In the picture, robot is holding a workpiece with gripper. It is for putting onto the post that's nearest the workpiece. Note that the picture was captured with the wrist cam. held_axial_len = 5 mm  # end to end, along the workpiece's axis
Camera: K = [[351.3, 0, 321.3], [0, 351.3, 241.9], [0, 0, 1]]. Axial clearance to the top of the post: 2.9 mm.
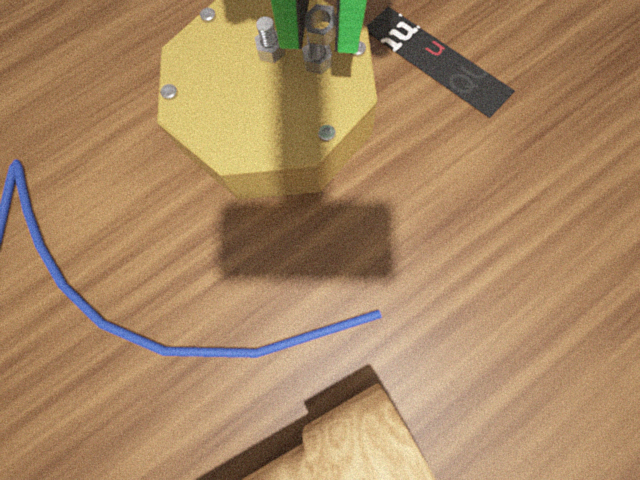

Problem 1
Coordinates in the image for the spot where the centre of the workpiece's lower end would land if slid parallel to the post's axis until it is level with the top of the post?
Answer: (323, 38)
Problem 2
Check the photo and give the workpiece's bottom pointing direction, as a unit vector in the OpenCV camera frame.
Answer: [0.15, 0.11, 0.98]
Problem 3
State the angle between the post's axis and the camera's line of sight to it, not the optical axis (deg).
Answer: 46°
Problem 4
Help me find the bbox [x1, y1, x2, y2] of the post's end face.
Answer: [306, 27, 324, 41]
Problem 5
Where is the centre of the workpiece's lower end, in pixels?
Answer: (322, 31)
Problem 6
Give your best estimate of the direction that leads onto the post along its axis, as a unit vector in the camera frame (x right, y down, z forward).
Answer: [0.05, 0.27, 0.96]
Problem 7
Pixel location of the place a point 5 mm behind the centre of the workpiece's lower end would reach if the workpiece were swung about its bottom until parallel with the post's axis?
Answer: (321, 17)
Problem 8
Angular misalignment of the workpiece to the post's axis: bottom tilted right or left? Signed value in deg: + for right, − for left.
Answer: 6
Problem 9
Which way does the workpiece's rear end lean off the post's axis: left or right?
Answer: left
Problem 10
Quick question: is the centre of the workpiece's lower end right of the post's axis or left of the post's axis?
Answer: right
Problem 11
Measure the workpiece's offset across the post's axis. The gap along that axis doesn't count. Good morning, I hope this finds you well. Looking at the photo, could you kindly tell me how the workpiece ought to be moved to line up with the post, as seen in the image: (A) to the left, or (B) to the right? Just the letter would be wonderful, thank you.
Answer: A
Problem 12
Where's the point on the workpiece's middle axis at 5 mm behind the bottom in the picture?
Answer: (320, 19)
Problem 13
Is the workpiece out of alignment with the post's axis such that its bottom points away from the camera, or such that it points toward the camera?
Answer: away
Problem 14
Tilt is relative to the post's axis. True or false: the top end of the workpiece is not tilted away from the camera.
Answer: True
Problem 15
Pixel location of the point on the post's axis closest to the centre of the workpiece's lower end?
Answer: (314, 27)
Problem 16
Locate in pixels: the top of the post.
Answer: (315, 34)
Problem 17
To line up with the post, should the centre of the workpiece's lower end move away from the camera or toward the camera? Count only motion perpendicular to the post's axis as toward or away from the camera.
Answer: away
